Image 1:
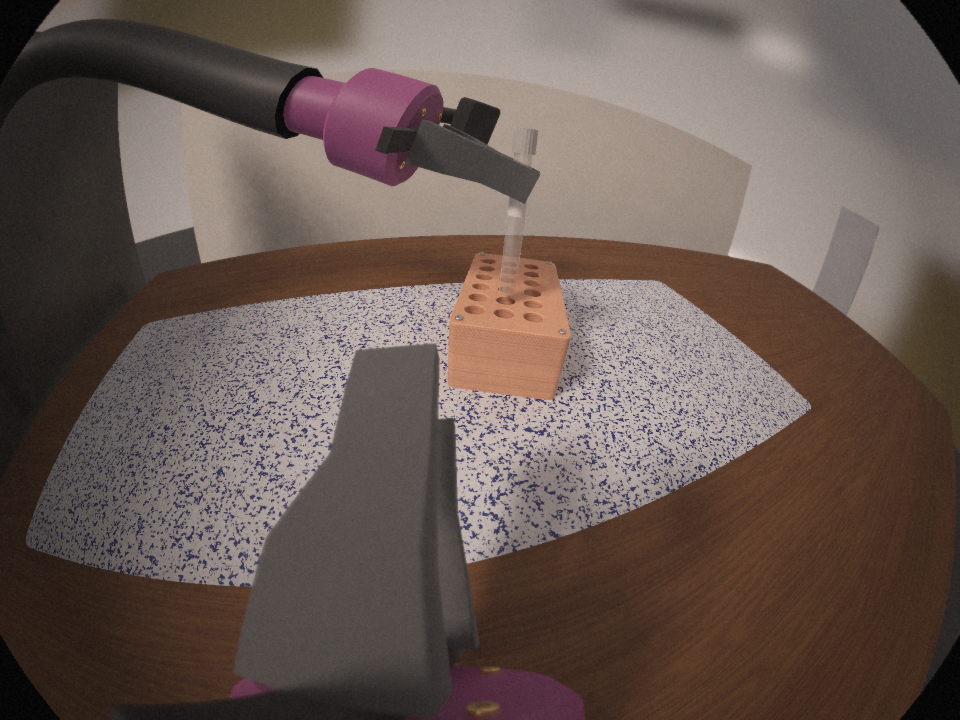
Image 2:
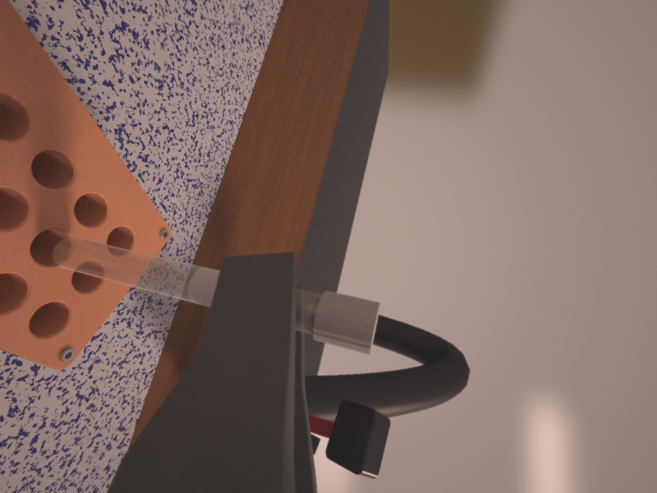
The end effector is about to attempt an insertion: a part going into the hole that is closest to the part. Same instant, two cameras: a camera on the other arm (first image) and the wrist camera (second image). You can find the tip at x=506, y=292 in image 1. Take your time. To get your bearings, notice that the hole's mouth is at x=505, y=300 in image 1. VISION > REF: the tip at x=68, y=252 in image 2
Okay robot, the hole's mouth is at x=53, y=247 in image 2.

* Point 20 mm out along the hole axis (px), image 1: x=509, y=272
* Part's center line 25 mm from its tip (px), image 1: x=511, y=256
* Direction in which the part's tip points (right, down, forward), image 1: [-0.08, 0.80, 0.59]
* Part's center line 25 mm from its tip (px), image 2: x=128, y=267
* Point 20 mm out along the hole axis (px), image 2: x=99, y=259
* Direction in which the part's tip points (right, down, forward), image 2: [-0.96, -0.18, 0.23]
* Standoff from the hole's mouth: 6.1 mm
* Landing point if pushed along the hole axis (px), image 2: x=55, y=249
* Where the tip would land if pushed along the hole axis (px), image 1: x=505, y=300
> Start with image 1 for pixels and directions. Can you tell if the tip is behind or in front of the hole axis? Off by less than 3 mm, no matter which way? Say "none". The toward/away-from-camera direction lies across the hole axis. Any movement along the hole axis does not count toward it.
none
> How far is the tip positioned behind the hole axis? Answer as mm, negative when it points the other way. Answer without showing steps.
-0.8
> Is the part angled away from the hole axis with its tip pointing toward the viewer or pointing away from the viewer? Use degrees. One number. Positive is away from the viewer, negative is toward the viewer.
0
